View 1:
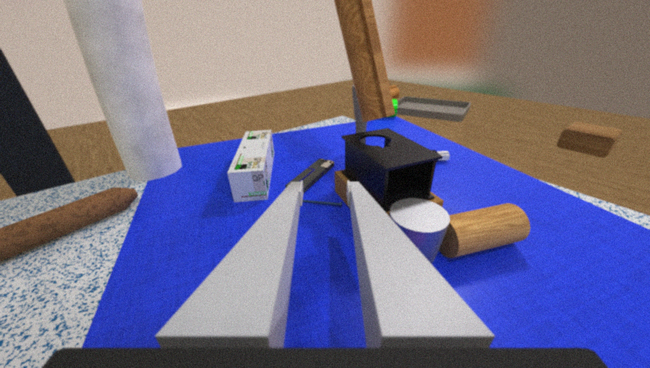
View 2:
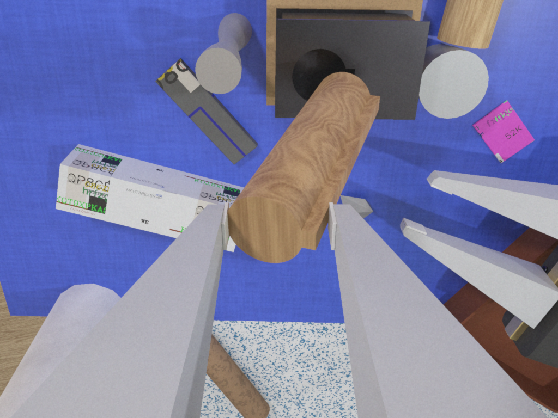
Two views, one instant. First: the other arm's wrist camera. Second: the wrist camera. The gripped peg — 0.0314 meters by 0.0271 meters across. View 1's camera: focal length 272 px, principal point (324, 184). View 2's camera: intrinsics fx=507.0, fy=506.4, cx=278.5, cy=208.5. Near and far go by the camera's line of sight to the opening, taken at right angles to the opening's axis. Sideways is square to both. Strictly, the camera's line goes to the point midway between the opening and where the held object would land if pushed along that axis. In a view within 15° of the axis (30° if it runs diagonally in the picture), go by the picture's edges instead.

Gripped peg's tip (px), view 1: (378, 117)
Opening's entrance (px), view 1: (375, 139)
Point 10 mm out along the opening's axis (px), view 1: (375, 129)
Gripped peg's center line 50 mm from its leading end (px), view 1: (364, 55)
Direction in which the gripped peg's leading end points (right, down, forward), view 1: [0.27, 0.93, 0.24]
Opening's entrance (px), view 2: (319, 76)
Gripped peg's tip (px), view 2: (343, 98)
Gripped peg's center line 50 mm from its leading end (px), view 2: (314, 145)
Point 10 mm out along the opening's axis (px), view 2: (320, 81)
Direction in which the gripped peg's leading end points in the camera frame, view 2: [0.33, -0.56, 0.76]
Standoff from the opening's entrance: 24 mm
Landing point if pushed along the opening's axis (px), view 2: (338, 85)
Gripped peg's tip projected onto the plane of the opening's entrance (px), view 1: (376, 144)

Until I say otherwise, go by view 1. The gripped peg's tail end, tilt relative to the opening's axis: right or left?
Left

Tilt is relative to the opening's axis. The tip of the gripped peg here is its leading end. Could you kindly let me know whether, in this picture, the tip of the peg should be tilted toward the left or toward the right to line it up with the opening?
The tip should be tilted toward the left.

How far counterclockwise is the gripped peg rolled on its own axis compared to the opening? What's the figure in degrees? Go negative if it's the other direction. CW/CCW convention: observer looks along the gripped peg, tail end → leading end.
1

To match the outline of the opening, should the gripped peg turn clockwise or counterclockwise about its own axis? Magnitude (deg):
Clockwise, 1°

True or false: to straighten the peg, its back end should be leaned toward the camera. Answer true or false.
true

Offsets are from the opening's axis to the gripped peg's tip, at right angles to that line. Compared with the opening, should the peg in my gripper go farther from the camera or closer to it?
It should go farther from the camera.

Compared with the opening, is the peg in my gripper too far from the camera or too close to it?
It's too close to the camera.

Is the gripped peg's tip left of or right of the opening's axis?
Right
